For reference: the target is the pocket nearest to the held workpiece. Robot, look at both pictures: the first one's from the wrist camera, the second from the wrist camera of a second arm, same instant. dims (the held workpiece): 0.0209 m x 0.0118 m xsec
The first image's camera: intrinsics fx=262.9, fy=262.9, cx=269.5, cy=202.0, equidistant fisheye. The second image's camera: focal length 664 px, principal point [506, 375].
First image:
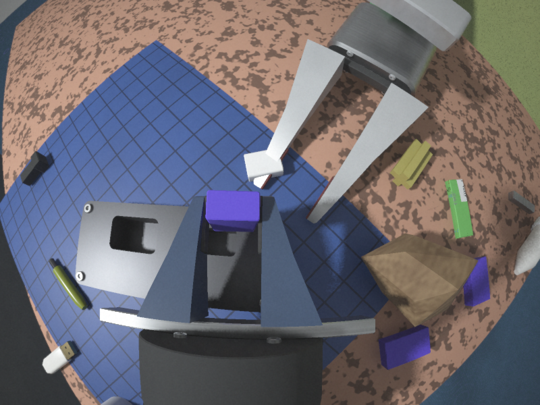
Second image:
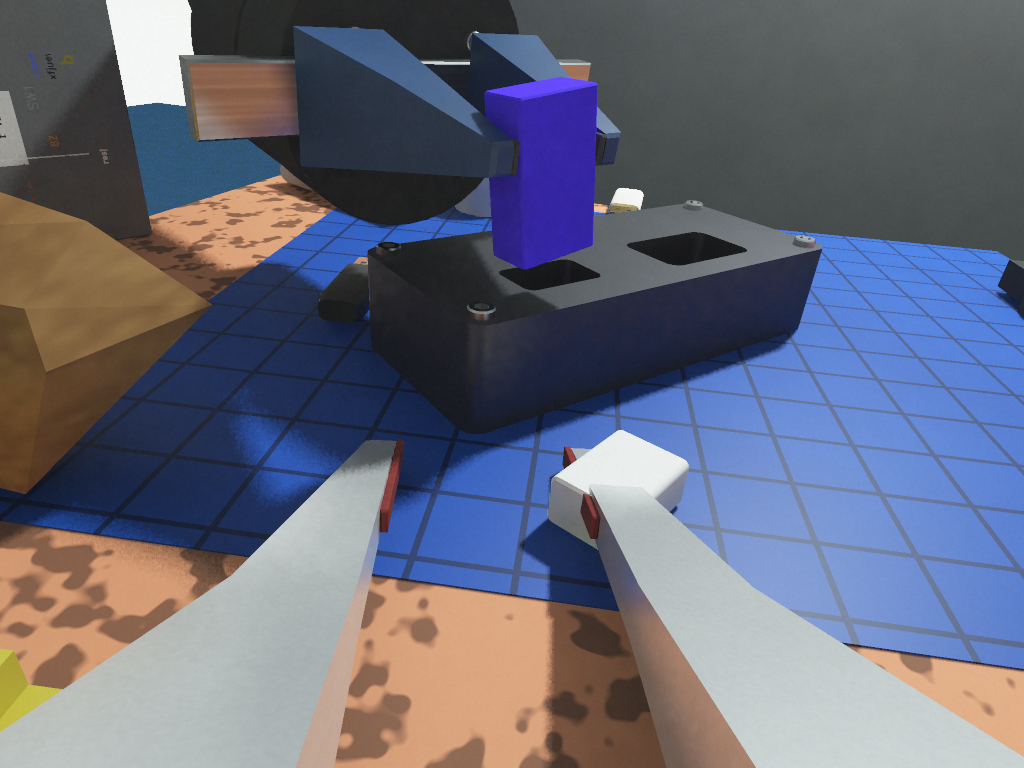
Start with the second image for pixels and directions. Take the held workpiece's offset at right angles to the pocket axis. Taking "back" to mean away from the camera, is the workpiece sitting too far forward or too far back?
too far forward

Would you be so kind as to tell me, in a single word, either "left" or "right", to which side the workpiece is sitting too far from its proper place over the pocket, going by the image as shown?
left

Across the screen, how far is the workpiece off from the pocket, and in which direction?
2.1 mm to the left

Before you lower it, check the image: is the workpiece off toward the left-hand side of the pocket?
Yes

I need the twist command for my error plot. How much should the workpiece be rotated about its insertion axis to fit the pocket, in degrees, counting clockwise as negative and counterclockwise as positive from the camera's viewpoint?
-3°

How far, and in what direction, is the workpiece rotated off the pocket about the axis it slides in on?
3 degrees counterclockwise

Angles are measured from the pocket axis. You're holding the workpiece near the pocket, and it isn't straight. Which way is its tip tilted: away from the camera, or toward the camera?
away

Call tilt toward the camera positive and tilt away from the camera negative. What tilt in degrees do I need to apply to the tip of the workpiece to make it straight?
+5°

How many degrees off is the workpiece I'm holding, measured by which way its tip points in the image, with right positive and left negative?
6°

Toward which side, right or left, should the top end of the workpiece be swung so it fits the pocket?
right
